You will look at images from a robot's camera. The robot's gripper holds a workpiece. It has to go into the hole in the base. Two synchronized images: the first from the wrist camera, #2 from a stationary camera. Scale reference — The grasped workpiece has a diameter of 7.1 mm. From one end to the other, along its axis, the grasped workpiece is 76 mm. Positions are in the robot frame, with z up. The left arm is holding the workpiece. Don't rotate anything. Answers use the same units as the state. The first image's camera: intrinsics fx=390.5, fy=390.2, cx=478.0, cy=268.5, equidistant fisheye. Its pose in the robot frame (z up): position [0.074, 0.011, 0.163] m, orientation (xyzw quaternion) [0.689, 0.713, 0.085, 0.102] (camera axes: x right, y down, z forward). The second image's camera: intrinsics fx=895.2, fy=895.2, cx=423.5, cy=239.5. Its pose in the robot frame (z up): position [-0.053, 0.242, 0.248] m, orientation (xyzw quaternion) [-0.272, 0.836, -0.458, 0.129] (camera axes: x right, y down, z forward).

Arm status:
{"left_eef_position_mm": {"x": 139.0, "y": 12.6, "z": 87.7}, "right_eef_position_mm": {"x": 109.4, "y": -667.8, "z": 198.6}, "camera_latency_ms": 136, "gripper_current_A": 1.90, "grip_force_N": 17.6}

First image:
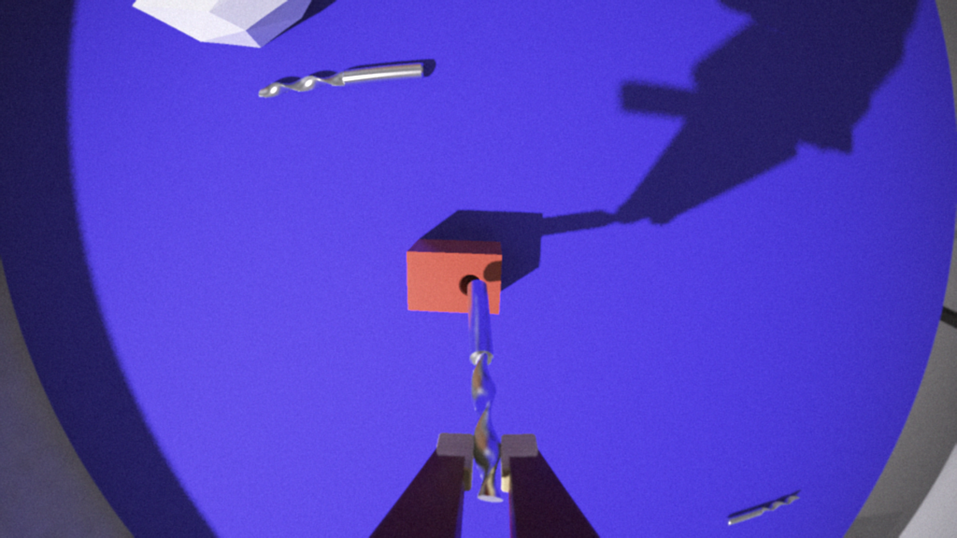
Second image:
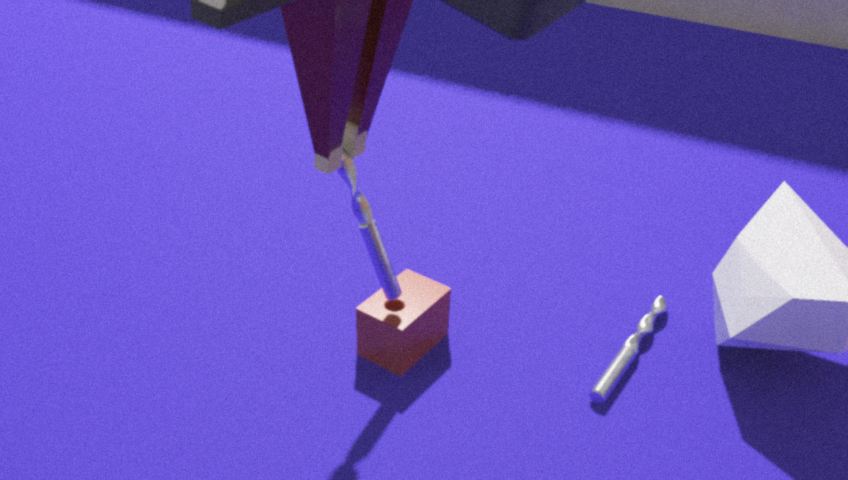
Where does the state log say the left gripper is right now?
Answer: {"x": 139.0, "y": 12.6, "z": 87.7}

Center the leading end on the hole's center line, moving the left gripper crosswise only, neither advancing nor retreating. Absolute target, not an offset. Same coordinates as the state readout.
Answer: {"x": 140.7, "y": 10.0, "z": 87.7}

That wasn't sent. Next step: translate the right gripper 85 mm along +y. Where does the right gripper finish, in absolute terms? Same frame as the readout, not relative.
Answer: {"x": 109.4, "y": -582.8, "z": 198.6}
